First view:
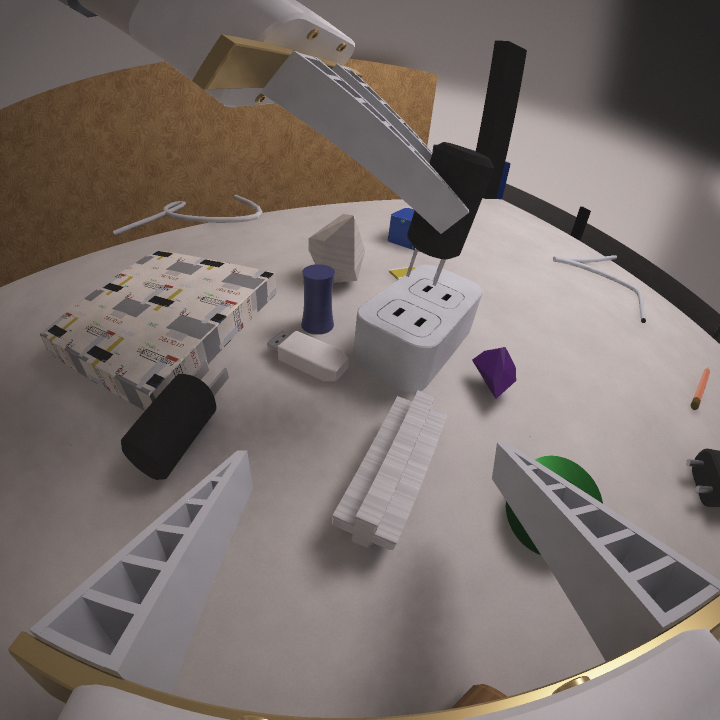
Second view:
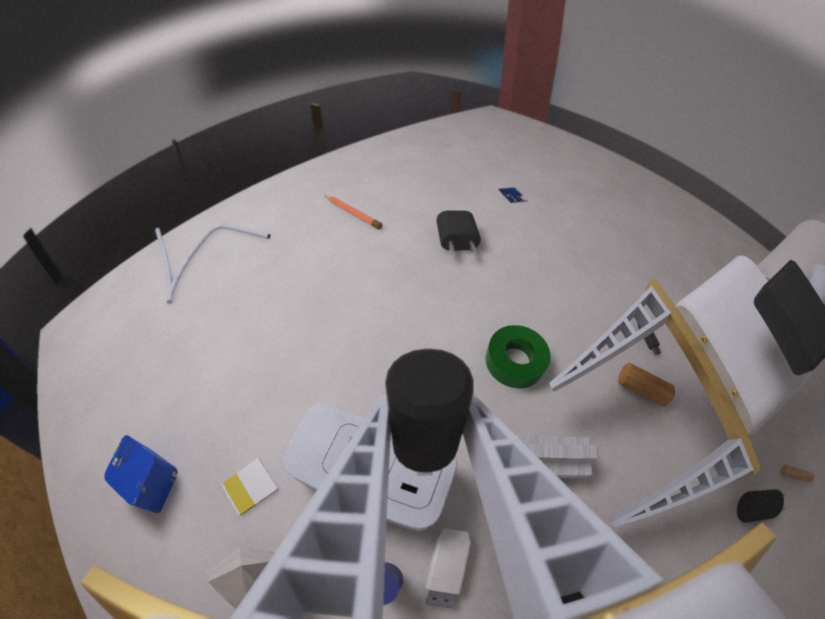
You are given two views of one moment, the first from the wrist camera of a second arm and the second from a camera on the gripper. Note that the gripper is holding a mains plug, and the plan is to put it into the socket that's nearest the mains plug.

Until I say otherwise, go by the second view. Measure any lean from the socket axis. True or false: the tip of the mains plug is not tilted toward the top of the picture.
True
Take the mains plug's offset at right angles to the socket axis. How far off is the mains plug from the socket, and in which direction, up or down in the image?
2 mm up
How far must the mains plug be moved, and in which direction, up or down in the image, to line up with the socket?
2 mm down
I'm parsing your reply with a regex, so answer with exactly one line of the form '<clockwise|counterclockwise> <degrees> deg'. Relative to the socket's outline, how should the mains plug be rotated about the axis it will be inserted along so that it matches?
clockwise 21.8 deg
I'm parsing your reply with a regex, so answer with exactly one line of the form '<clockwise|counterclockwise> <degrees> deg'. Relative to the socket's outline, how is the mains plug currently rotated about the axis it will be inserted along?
counterclockwise 21.8 deg
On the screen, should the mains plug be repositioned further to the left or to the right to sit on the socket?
It should be repositioned further to the left.
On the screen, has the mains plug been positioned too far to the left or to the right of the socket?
It has been positioned too far to the right.
